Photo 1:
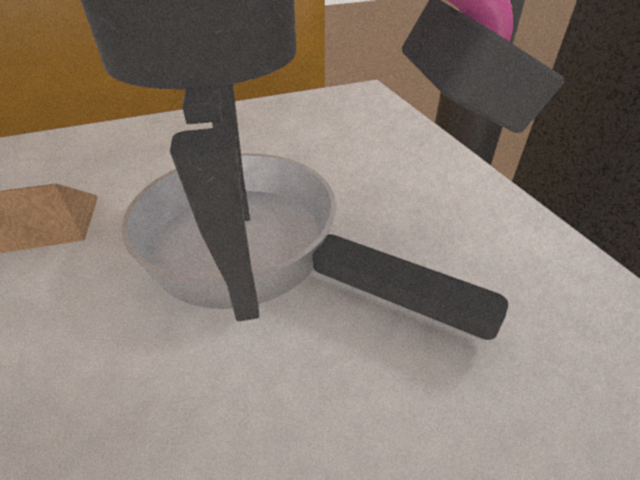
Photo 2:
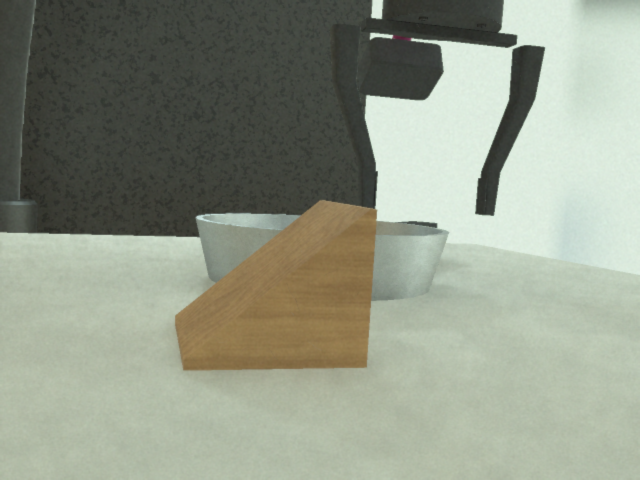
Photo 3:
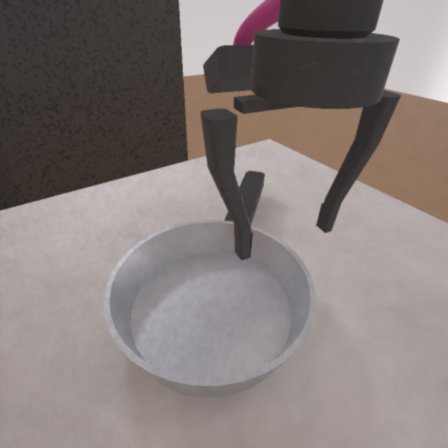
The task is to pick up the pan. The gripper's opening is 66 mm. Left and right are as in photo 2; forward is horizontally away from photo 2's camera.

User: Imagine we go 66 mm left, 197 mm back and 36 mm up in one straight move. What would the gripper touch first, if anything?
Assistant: Nothing
